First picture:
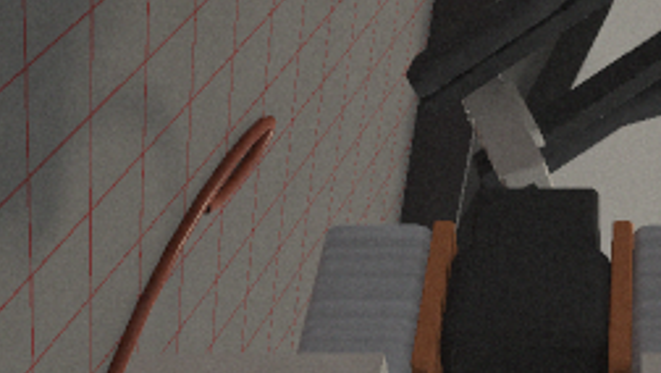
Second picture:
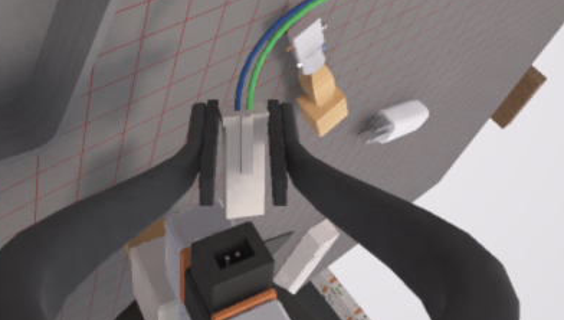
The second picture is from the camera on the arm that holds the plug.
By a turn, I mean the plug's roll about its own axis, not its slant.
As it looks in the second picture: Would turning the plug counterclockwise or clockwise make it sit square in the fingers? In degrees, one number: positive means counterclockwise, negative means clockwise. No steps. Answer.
-12
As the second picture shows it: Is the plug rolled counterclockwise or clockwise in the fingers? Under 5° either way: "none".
Counterclockwise
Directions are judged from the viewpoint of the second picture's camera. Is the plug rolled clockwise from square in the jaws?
No
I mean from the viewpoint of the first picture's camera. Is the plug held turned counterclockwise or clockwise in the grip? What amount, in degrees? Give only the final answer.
Clockwise, 12°
